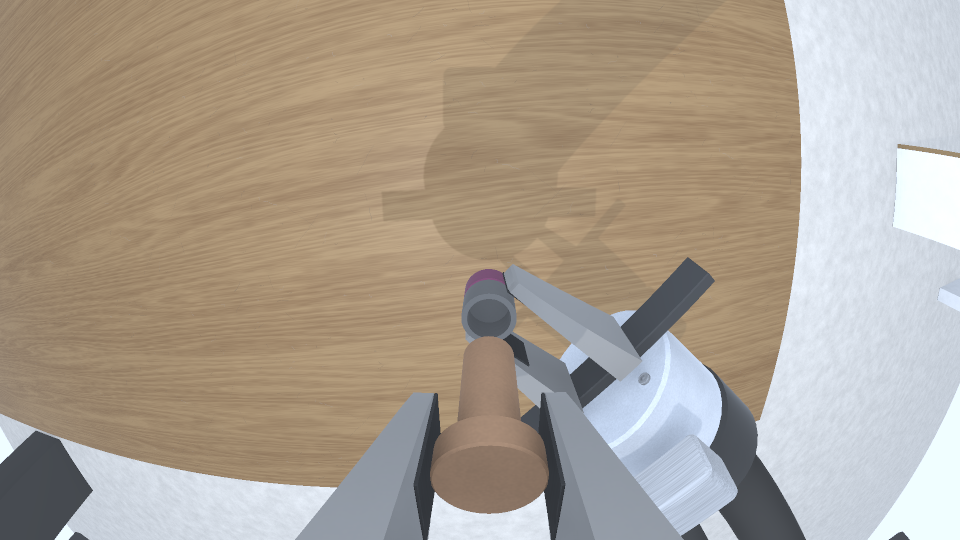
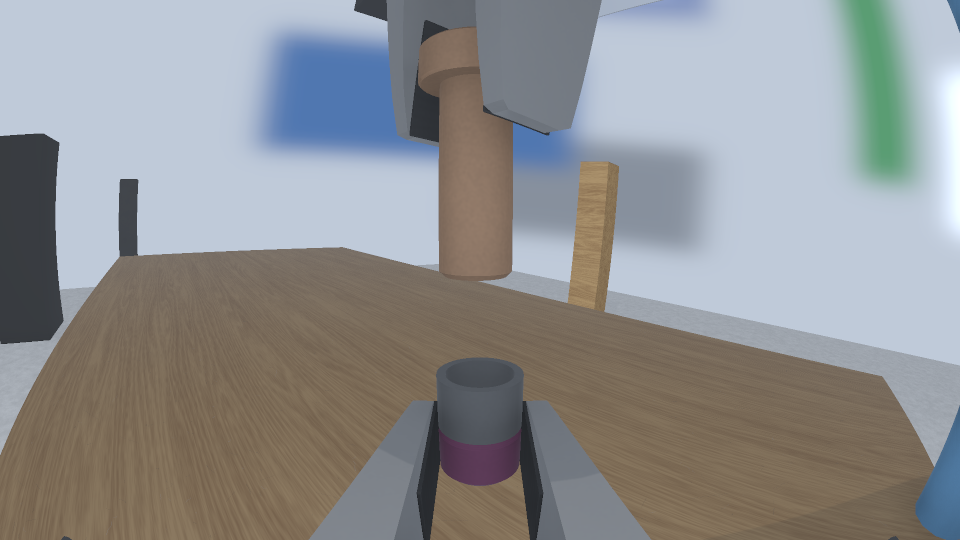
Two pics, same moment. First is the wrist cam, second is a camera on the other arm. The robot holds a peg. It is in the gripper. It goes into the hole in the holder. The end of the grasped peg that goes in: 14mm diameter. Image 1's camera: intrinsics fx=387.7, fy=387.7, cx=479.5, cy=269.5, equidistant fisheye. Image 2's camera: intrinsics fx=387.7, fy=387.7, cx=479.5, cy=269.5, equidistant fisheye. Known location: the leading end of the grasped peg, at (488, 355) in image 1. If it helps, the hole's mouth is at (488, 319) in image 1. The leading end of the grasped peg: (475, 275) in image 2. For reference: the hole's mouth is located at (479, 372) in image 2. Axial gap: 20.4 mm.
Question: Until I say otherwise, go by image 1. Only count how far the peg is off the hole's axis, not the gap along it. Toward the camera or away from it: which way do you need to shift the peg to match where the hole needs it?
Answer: Toward
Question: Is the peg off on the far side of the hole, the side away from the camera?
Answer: Yes
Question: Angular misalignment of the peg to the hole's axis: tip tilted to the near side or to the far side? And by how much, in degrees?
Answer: 0°
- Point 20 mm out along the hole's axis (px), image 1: (489, 352)
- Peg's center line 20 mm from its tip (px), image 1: (489, 401)
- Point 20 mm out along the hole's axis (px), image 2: (479, 276)
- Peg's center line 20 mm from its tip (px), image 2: (475, 170)
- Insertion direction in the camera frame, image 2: [0.00, 0.99, 0.14]
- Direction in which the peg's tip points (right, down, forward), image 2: [0.00, 0.99, 0.15]
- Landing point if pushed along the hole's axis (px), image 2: (475, 374)
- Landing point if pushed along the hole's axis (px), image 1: (488, 321)
